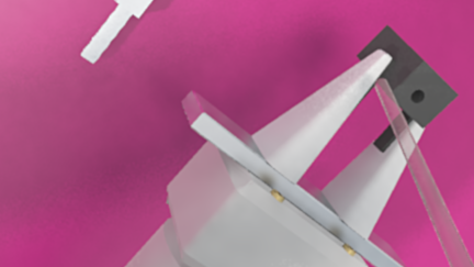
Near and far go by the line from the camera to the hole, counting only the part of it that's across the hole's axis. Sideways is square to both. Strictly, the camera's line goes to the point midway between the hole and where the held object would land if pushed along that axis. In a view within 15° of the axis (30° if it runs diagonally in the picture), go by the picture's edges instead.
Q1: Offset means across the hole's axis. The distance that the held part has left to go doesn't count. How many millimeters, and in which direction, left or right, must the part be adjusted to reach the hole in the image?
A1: 6 mm, right
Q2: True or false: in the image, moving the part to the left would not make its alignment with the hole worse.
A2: False
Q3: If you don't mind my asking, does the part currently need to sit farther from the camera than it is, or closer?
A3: farther
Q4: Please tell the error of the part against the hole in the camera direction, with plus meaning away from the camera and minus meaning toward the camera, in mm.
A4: -14 mm
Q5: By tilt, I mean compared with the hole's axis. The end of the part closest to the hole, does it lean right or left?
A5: It leans right.
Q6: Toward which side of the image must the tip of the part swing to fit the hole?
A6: Left
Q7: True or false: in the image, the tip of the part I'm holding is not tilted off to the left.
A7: True
